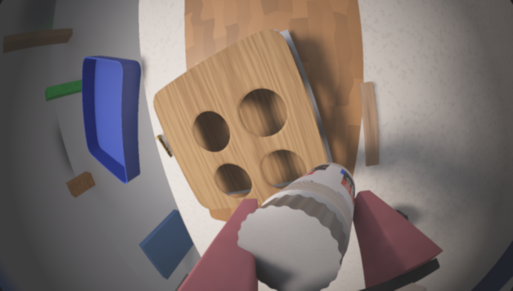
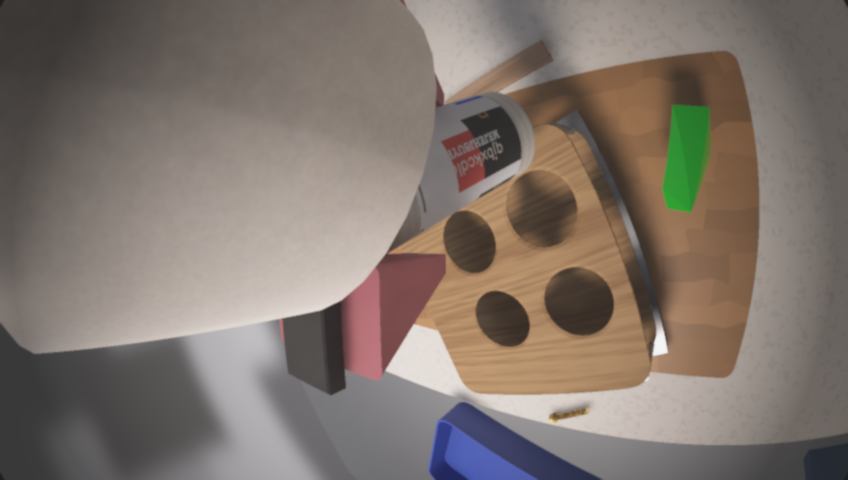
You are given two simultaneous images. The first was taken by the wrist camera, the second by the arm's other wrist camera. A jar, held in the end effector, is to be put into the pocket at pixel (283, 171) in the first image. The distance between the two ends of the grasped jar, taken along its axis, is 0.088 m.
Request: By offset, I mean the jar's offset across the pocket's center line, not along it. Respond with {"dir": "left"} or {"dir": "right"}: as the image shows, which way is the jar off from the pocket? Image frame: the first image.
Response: {"dir": "right"}
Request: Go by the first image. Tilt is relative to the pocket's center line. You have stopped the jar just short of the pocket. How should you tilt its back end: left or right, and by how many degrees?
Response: Right, 15°
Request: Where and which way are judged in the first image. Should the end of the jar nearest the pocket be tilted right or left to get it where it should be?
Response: left
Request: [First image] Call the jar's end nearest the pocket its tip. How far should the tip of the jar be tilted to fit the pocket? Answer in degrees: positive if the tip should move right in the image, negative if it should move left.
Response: -15°
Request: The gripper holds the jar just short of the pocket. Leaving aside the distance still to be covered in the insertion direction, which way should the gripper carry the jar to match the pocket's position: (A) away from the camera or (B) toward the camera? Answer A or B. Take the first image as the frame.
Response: A
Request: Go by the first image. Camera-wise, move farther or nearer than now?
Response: Farther
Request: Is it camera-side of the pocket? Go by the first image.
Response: Yes.
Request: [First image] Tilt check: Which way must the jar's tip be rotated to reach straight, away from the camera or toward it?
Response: The tip must be rotated 16° toward the camera.
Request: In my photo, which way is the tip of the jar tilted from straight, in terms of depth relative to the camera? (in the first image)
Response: Away from the camera
